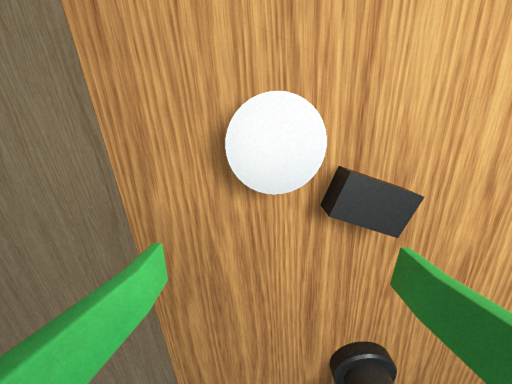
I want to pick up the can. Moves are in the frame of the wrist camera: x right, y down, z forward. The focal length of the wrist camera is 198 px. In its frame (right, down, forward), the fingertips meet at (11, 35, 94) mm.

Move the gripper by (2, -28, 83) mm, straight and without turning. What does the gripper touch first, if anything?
Nothing

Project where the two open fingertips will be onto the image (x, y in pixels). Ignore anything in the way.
(209, 198) and (331, 200)
